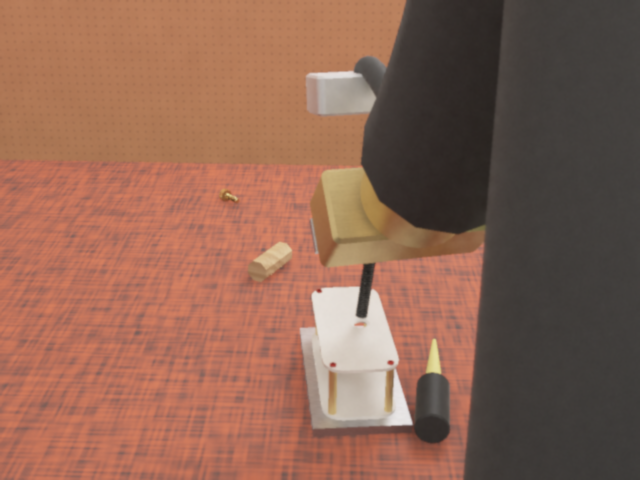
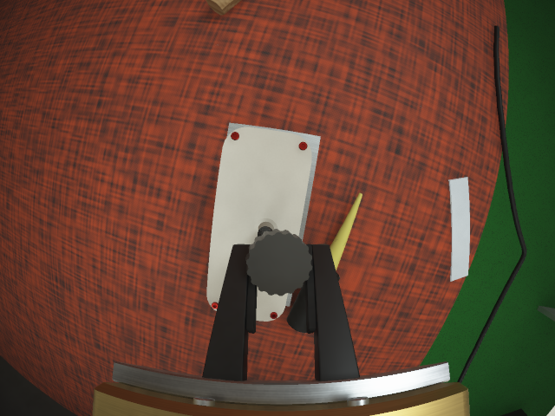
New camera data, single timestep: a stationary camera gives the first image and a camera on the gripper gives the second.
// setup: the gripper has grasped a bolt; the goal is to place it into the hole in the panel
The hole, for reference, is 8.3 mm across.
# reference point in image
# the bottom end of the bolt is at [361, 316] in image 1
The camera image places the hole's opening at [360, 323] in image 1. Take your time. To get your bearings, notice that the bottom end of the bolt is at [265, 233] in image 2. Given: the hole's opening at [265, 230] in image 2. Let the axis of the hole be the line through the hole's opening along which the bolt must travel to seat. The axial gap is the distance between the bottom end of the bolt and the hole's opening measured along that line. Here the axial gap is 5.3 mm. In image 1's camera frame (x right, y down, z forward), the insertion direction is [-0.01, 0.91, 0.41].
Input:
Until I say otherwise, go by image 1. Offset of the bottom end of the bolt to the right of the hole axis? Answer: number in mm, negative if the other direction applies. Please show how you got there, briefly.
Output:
Tip at [361, 316], hole at [360, 323]
Gap along the axis ≈ 5.3 mm
Pushed straight in, it lands at [360, 323]
Its miss has a component of 0.4 px to the right
Scale that way ≈ 1.59 px/mm
Offset = 0.4 / 1.59 = 0.3 mm
So: 0.3
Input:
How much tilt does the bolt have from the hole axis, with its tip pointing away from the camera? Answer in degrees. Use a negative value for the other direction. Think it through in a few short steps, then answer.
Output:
If it were straight, the bolt would be seen about 61° from end-on
It's seen about 67° from end-on
Its rear end leans 67 - 61 = 6° further from the camera, so its tip points nearer to the camera
So: -6
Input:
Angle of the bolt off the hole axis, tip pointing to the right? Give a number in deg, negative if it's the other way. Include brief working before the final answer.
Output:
Tip at [361, 316]
30 mm back along its center line: [368, 271]
If it were straight, that would be at [362, 273]
The difference has a component of 5.5 px to the right
At about 1.63 px/mm, that's 5.5 / 1.63 = 3.4 mm
Its rear end leans asin(3.4 / 30) = 7° that way, so its tip points to the left
So: -7
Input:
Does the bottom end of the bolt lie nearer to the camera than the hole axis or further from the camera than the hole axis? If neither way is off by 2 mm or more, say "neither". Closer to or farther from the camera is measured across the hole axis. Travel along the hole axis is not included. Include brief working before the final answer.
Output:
Image 1: tip at [361, 316], hole at [360, 323]
Image 2: tip at [265, 233], hole at [265, 230]
Let g be the gap along the axis, d the offset away from image 1's camera, and s the offset to the right in image 1
s ≈ 0.3 mm
In image 1 it looks 4.2 mm out along the axis: 0.87 g + 0.49 d = 4.2
In image 2 it looks 1.9 mm out along the axis: 0.23 g - 0.97 d + 0.04 s = 1.9
Solving: g = 5.2 mm, d = -0.7 mm
So: neither
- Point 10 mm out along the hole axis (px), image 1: [360, 309]
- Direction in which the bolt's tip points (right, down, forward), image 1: [-0.13, 0.94, 0.31]
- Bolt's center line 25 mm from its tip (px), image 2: [270, 244]
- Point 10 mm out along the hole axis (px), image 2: [264, 234]
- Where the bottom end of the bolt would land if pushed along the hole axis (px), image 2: [266, 231]
